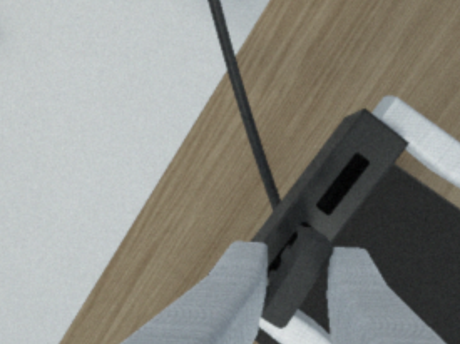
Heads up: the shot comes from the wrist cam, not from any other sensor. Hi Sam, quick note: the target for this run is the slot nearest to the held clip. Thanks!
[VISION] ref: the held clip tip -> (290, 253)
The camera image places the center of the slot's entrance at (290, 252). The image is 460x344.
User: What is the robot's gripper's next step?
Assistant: Twist the held clip 5 degrees clockwise, as seen from its tail end. Then slide it straight in.
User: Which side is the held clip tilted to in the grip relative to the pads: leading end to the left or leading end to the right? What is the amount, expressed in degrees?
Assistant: left, 3 degrees
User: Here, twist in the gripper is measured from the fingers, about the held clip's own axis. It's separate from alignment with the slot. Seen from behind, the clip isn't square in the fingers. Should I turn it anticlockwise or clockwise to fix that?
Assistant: anticlockwise
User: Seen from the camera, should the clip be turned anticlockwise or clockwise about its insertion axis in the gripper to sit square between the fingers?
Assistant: Anticlockwise
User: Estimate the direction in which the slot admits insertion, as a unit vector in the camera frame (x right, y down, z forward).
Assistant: [-0.03, -0.14, 0.99]
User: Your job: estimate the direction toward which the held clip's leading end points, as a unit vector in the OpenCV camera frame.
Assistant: [-0.03, -0.14, 0.99]
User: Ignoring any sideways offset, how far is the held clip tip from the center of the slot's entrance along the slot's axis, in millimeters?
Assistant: Can't tell exactly from nearly end-on: about 0 to 16 mm. A side view would settle it.
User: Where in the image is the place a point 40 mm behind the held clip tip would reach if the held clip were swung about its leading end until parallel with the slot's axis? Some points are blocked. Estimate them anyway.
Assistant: (295, 278)
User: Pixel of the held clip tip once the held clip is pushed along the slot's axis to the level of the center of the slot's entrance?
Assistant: (290, 252)
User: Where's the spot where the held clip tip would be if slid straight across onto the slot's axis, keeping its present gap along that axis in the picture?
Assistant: (290, 253)
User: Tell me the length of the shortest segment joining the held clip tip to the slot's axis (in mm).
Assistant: 0.2 mm
